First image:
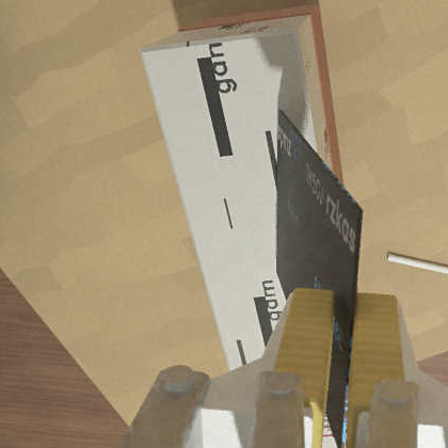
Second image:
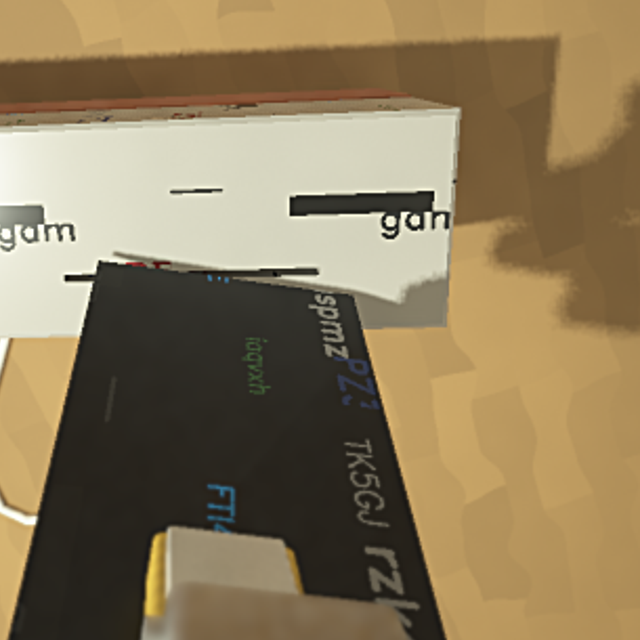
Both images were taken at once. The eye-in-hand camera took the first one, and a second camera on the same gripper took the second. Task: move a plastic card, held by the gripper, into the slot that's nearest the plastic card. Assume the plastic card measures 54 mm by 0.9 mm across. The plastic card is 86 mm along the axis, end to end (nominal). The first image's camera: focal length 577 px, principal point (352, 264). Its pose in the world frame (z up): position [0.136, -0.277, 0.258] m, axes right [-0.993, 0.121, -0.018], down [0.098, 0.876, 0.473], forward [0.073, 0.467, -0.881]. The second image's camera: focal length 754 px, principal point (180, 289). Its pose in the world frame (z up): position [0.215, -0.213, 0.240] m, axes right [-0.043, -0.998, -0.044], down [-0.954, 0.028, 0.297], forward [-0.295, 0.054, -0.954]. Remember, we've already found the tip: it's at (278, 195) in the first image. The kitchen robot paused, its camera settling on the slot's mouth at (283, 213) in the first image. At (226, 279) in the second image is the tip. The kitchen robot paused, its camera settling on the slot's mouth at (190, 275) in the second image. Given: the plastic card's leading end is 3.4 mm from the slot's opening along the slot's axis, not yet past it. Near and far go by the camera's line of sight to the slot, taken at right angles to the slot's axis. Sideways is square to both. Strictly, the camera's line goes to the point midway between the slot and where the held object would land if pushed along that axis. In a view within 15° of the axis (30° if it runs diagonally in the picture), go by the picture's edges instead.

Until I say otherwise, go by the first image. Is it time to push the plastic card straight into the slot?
No. Tilt the plastic card's tail end 15° left and 7° away from the camera, pivoting on its tip. Roll it 11° counterclockwise, as seen from its tail end. Shift the plastic card 3.4 mm right and 6.8 mm away from the camera. Then slide it straight in.

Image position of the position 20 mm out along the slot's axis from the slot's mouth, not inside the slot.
(275, 240)

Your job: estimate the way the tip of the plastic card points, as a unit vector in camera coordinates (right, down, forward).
[-0.27, -0.43, 0.86]

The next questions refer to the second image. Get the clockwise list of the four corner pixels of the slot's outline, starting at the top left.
(66, 274), (317, 267), (316, 275), (67, 282)

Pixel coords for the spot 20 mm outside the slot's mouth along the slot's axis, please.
(187, 304)

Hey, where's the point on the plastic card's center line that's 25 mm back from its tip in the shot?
(228, 353)

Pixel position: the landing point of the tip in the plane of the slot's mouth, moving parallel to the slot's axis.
(226, 274)

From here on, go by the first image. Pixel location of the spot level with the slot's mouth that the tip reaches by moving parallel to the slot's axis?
(279, 191)

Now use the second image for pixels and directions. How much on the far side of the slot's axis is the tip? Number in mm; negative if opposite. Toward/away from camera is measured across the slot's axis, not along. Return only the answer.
-0.4
